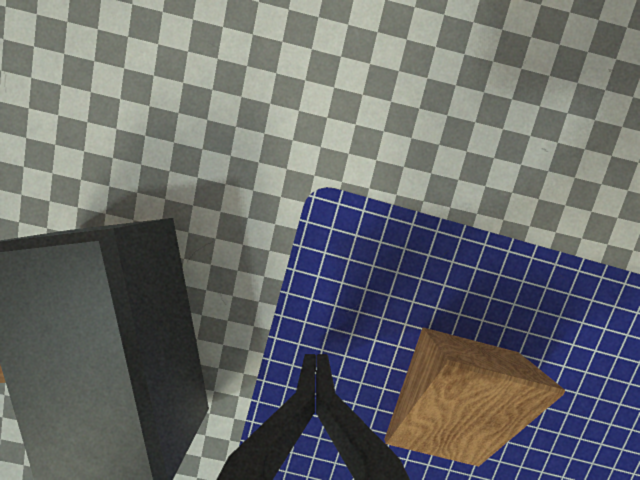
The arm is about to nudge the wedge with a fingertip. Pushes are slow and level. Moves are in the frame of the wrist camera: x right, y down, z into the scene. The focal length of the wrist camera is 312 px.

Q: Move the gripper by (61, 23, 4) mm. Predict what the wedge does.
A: It slides, and turns counterclockwise by about 25° (seen from above).
